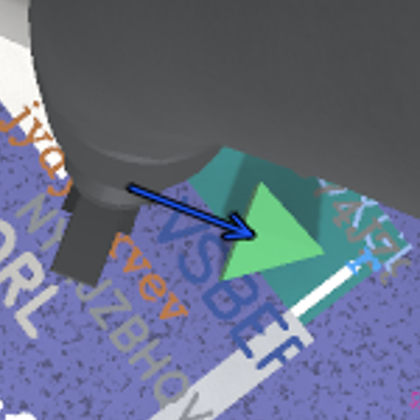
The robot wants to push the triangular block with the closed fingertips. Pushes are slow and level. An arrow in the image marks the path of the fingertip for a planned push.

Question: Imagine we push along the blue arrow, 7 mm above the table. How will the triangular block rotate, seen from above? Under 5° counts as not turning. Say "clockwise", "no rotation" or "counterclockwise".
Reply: no rotation
